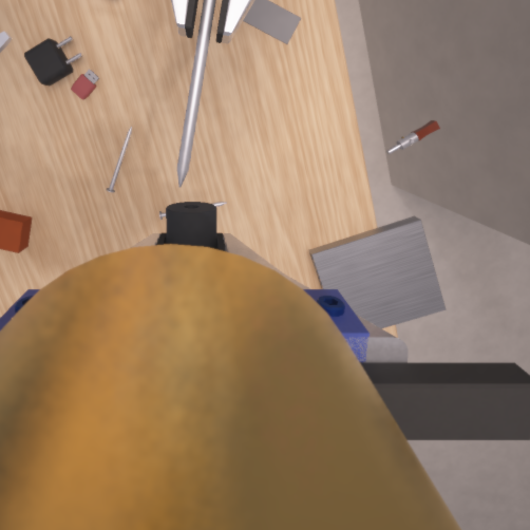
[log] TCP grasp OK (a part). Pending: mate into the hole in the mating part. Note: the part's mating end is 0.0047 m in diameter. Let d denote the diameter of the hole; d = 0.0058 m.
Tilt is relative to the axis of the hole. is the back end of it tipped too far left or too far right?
right

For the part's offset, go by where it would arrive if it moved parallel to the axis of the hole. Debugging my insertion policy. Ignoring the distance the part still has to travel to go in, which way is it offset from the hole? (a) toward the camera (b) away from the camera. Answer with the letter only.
b

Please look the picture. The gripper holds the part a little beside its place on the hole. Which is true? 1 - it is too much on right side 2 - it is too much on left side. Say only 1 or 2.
2

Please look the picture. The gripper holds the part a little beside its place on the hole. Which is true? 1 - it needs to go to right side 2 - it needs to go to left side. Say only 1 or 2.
1

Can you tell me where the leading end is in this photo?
(179, 187)

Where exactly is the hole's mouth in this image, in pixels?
(191, 206)

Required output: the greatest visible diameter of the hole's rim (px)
15

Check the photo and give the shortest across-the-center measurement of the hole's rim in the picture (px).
3

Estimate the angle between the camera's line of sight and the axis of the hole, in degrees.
77.2

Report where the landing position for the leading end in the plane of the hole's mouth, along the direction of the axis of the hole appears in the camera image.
(180, 203)

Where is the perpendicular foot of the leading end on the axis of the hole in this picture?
(191, 189)

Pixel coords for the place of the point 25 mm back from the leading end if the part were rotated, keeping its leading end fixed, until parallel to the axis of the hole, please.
(179, 122)
